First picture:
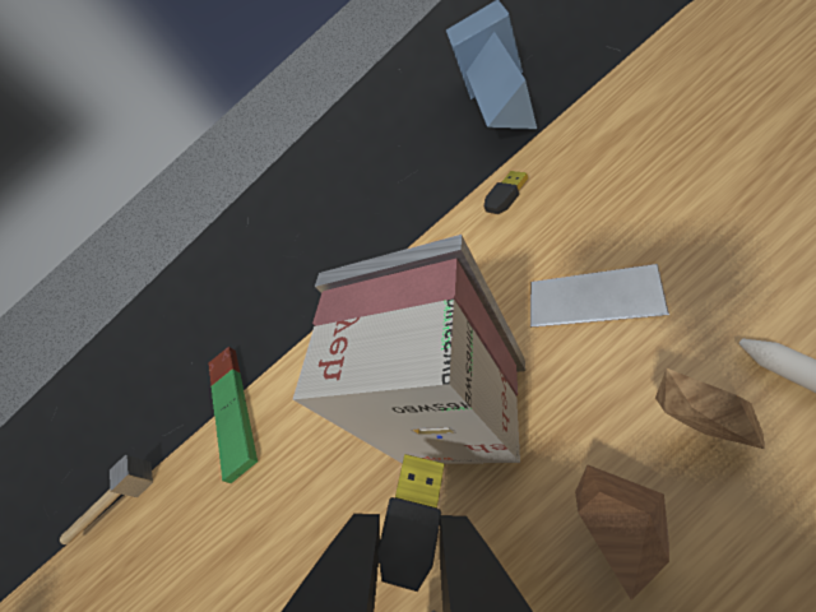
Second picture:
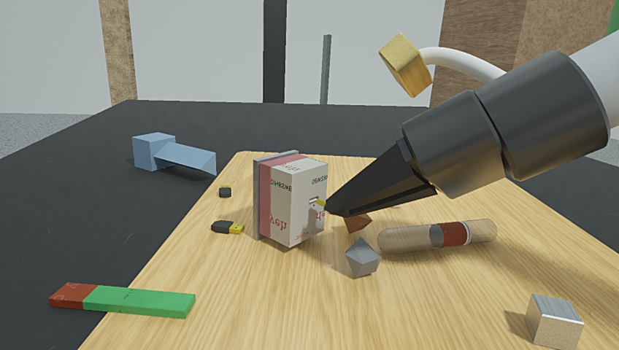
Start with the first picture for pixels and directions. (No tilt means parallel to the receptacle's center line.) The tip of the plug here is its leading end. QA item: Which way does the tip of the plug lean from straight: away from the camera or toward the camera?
The tip leans 3.6° toward the camera.
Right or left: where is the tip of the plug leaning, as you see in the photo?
right
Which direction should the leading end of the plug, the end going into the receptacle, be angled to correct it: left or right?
left
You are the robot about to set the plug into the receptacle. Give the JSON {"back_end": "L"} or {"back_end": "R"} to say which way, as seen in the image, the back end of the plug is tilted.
{"back_end": "L"}
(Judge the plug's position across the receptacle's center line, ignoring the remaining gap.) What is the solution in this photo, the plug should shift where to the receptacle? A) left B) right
B
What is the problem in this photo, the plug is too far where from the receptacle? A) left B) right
A
